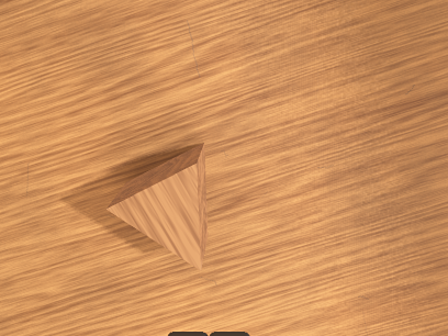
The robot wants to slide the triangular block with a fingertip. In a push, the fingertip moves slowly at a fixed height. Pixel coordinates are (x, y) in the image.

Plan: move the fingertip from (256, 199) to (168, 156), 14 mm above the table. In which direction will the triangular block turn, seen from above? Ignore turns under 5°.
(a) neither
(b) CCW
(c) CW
b

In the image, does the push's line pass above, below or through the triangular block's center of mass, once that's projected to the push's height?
Above it
